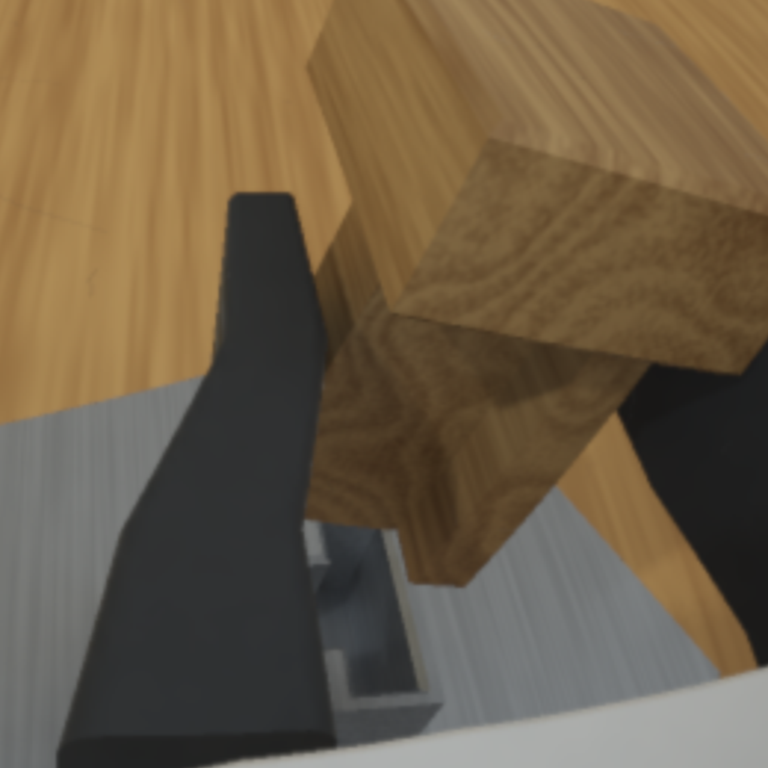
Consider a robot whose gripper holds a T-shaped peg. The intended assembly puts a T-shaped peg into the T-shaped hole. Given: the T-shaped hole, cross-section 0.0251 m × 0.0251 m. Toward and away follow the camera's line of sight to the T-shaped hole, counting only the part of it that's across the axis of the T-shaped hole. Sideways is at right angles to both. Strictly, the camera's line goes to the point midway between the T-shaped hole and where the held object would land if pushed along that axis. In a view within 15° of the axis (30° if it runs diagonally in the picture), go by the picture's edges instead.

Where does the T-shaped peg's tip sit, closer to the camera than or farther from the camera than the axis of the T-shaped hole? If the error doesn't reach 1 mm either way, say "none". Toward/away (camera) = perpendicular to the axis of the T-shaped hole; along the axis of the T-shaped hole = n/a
closer

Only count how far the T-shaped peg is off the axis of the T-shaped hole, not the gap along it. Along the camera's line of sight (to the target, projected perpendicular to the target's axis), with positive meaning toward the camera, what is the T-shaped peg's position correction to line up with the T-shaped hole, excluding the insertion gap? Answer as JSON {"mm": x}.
{"mm": -1.5}

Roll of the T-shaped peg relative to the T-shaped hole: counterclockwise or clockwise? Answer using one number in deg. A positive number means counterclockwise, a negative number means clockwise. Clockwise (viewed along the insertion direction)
-1.3

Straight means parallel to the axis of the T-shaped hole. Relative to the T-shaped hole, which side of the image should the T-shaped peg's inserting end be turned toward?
Right

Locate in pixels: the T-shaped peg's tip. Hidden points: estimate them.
(341, 484)

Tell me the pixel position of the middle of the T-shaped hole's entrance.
(302, 601)

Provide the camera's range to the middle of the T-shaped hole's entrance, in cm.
12.6 cm
